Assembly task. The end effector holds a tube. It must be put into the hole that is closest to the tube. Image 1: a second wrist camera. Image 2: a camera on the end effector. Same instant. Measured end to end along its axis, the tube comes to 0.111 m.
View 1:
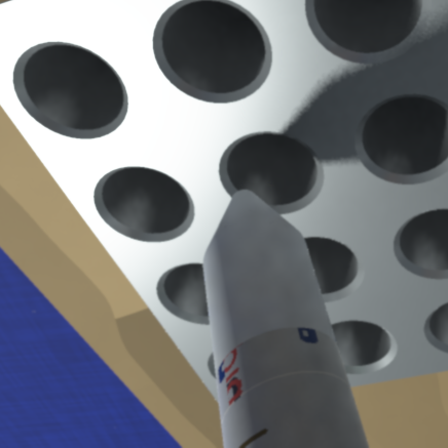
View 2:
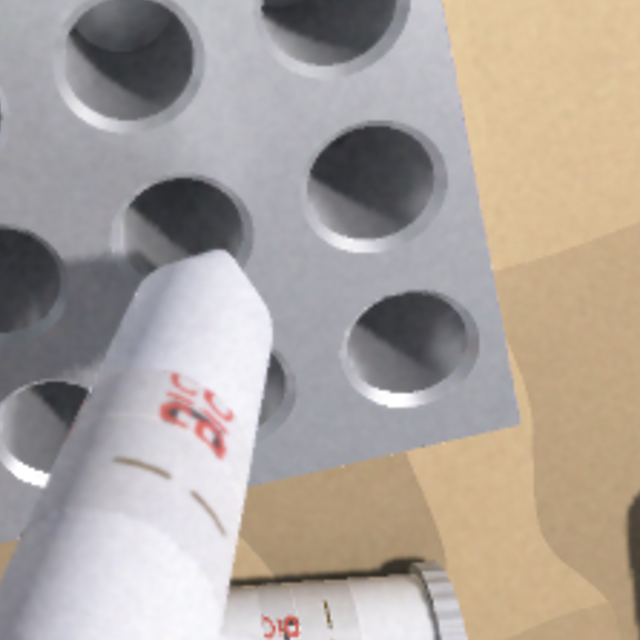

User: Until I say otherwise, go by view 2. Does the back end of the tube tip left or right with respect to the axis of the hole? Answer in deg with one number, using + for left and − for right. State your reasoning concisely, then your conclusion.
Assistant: Tip at (219, 264)
50 mm back along its center line: (168, 424)
If it were straight, that would be at (264, 439)
The difference has a component of 90.9 px left
At about 6.75 px/mm, that's 90.9 / 6.75 = 13.5 mm
Its back end leans asin(13.5 / 50) = 16° that way, so its tip points right
So: 16
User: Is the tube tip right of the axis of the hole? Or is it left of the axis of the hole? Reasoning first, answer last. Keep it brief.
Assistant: Tip at (219, 264), hole at (182, 238)
Gap along the axis ≈ 10.5 mm
Pushed straight in, it lands at (212, 238)
Its miss has a component of 29.8 px right
Scale that way ≈ 4.76 px/mm
Offset = 29.8 / 4.76 = 6.3 mm
So: right
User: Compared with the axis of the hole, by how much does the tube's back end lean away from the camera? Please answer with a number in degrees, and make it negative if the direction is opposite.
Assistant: -5
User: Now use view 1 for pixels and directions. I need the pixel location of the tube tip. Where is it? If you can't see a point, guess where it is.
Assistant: (243, 198)
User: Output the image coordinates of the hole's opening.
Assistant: (271, 175)
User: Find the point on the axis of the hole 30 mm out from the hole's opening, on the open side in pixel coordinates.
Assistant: (257, 249)
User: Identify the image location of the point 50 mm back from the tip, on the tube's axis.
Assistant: (275, 349)
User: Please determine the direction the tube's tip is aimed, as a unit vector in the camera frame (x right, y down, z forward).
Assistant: [-0.26, -0.56, 0.79]
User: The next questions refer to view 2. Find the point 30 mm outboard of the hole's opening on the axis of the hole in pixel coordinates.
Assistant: (198, 320)
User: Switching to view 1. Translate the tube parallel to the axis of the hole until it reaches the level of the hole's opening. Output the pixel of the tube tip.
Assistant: (249, 175)
